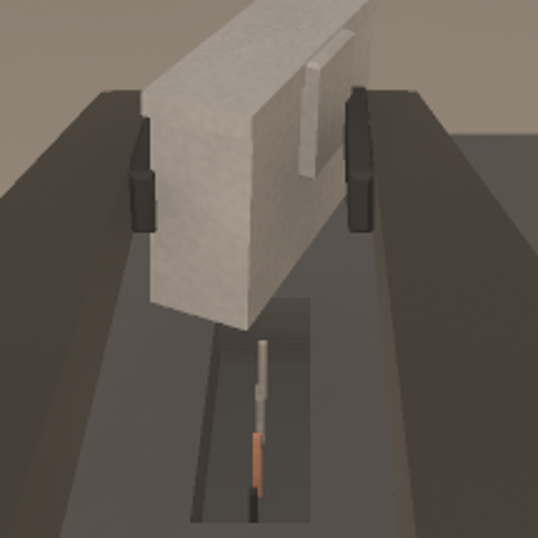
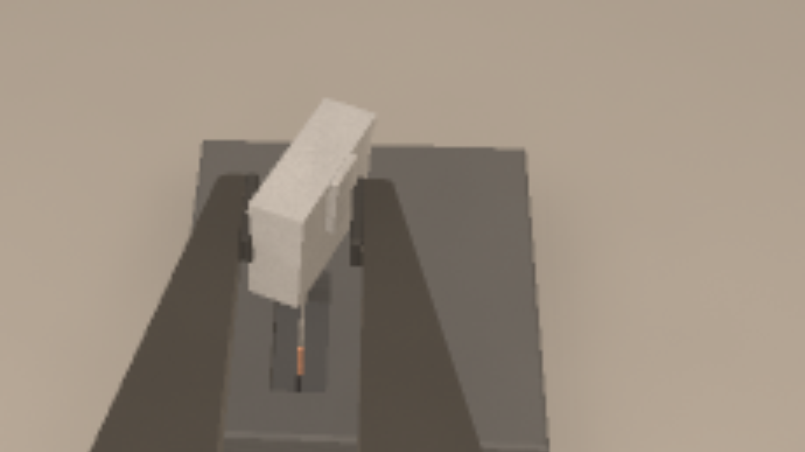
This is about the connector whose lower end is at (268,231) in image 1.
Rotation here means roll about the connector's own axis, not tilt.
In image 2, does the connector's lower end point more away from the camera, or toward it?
away

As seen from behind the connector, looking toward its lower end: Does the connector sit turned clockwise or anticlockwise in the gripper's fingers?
clockwise

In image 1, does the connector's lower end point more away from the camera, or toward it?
away

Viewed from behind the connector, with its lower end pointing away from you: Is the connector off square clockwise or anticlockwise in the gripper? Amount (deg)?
clockwise, 22°

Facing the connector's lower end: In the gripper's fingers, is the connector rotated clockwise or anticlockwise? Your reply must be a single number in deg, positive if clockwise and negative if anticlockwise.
-22

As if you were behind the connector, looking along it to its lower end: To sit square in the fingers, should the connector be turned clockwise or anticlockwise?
anticlockwise
